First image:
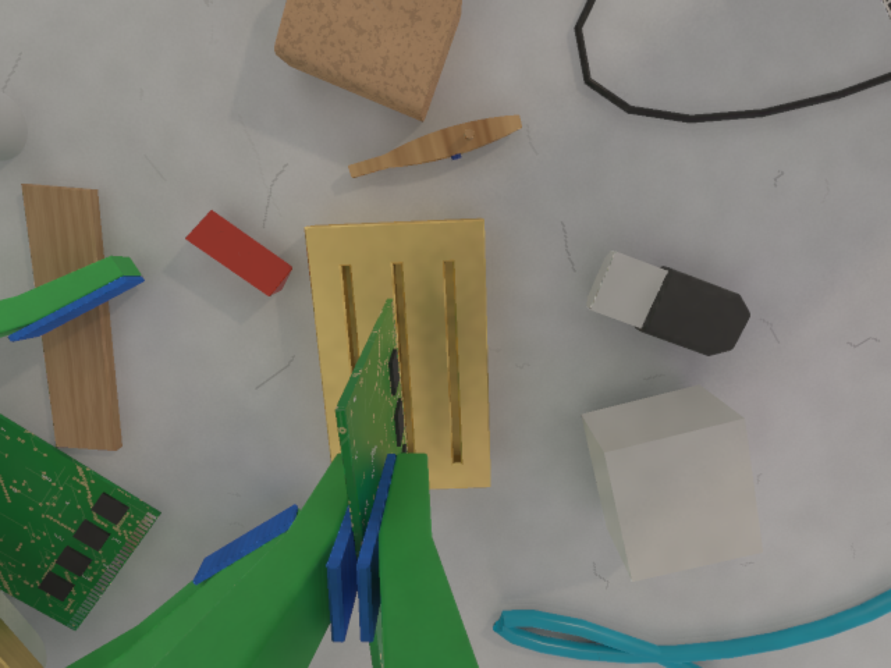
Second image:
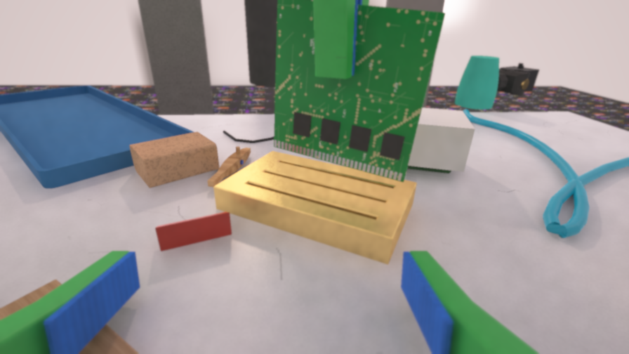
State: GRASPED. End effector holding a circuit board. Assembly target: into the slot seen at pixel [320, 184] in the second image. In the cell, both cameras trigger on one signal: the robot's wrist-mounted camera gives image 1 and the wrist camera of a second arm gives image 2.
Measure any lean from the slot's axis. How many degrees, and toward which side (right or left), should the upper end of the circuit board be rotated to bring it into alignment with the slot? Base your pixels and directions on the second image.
3° to the left

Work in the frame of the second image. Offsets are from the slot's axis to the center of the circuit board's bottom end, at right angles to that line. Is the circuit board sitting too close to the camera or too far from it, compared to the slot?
Too close

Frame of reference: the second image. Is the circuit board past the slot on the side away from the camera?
No

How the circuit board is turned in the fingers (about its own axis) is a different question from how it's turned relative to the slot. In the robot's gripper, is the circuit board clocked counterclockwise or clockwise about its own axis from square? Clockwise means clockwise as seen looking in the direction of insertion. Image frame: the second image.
counterclockwise

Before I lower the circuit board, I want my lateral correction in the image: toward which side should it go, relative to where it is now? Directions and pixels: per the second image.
The left.

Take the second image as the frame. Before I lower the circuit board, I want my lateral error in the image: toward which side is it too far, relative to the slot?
The right.

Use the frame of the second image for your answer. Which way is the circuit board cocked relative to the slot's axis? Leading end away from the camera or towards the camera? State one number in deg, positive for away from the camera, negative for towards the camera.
1

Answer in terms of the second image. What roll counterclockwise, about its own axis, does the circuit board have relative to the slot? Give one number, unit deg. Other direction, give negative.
1

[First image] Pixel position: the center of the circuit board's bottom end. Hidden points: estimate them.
(400, 407)

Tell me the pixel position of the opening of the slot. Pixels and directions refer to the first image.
(404, 370)

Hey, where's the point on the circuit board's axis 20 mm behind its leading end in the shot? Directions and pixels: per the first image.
(393, 443)

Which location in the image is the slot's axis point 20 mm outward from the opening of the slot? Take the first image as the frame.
(397, 393)

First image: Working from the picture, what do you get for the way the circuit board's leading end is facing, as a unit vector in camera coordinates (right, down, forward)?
[-0.01, -0.32, 0.95]

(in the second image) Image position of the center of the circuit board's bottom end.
(334, 162)

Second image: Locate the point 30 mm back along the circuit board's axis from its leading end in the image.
(342, 99)

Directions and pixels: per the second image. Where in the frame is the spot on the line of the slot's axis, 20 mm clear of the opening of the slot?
(321, 146)

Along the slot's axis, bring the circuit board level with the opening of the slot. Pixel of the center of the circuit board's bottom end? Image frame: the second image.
(333, 187)

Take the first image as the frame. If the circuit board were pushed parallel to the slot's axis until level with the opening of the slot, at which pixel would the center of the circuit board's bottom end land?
(405, 390)
